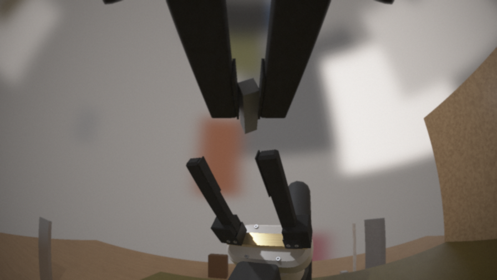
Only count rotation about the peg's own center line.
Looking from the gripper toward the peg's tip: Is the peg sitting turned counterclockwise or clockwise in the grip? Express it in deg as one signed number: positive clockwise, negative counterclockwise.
-22

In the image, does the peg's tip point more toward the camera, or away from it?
away

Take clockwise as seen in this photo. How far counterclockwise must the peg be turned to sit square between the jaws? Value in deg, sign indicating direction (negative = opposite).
-22

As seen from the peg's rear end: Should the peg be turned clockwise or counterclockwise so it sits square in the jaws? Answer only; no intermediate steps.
clockwise

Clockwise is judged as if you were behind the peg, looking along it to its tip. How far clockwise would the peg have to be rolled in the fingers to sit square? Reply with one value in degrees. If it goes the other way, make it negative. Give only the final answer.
22
